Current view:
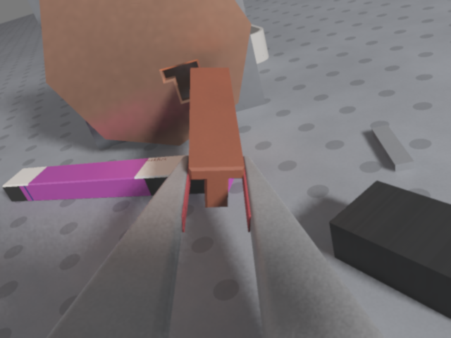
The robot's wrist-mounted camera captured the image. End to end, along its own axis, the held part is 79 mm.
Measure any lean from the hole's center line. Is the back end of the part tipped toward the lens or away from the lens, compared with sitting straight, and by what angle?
Away from the lens, 8°
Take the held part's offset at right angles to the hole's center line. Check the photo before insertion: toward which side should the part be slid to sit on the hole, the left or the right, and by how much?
The left, 13 mm
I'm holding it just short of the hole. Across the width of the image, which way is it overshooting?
To the right.
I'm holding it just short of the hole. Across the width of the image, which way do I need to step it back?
To the left.
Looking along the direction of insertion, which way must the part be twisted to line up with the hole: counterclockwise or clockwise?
counterclockwise
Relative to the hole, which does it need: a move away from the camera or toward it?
away
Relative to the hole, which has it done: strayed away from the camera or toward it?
toward
